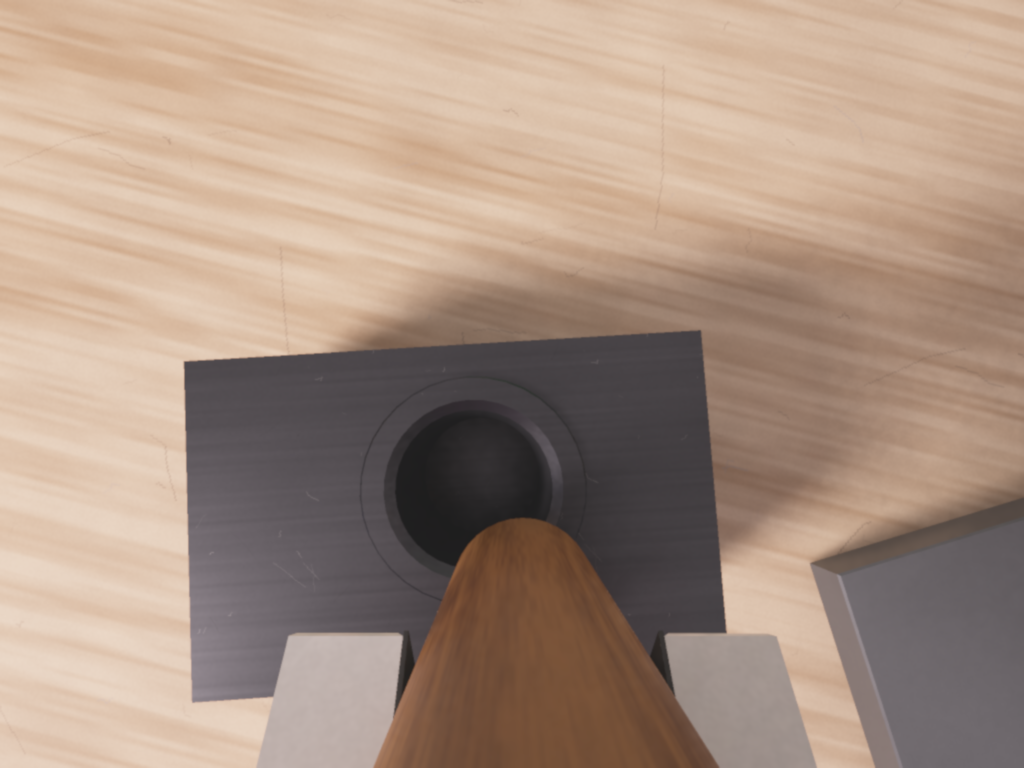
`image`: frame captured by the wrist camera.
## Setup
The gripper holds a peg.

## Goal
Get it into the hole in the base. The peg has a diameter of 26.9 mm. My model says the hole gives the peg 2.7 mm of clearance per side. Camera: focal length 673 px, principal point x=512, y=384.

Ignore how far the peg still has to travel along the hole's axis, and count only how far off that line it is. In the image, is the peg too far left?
No

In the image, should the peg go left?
Yes

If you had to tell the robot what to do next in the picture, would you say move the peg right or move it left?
I'd say move it left.

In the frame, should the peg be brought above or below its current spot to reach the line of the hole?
Above

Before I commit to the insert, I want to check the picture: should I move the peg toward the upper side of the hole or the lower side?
Move it toward the upper side in the picture.

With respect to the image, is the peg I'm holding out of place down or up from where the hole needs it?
down
